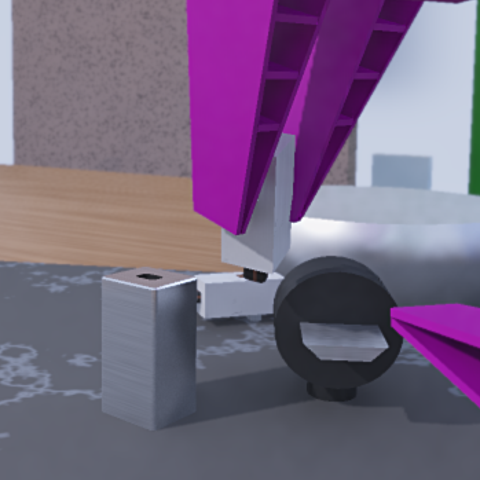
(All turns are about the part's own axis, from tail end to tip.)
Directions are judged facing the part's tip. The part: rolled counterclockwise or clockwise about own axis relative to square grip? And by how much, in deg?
clockwise, 19.3°

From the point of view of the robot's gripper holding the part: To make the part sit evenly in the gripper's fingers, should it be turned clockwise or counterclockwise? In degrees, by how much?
clockwise, 19.3°

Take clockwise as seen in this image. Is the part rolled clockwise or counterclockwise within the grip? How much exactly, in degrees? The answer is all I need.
counterclockwise, 19.3°

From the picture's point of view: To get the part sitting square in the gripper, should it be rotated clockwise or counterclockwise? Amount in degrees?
clockwise, 19.3°
